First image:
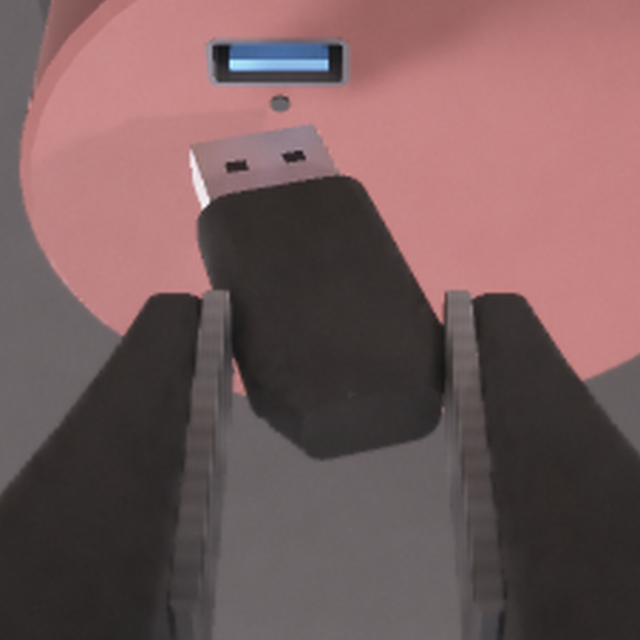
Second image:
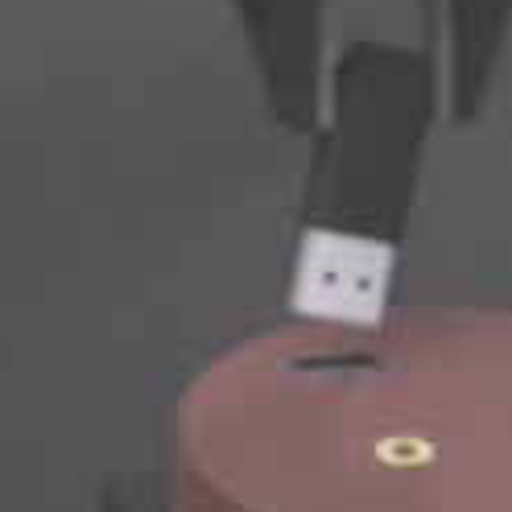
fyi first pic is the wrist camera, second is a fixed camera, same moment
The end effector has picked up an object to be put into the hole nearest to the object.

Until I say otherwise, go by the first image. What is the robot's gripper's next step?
Swing the object's tail end 14 degrees to the left and 19 degrees away from the viewer, pivoting on its tip. Shift the object 1.9 mm to the right and 3.5 mm toward the viewer. Then slide it straight in.

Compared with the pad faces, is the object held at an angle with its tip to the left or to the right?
left
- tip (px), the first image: (253, 153)
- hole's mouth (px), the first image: (278, 63)
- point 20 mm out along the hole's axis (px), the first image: (271, 221)
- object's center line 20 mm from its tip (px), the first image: (304, 269)
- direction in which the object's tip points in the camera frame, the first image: [-0.26, -0.49, 0.83]
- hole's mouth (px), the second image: (337, 363)
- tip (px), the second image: (333, 318)
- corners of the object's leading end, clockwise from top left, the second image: (289, 309), (366, 323), (377, 327), (300, 312)
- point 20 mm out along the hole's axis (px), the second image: (344, 235)
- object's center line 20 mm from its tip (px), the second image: (361, 180)
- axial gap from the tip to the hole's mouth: 8.7 mm
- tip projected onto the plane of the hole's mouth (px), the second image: (330, 374)
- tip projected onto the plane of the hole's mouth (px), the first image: (257, 88)

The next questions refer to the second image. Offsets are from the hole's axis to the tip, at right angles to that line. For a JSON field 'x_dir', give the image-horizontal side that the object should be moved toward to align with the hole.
right

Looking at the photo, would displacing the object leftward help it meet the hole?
No

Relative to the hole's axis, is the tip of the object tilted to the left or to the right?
left

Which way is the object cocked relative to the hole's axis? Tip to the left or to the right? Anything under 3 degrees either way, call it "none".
left
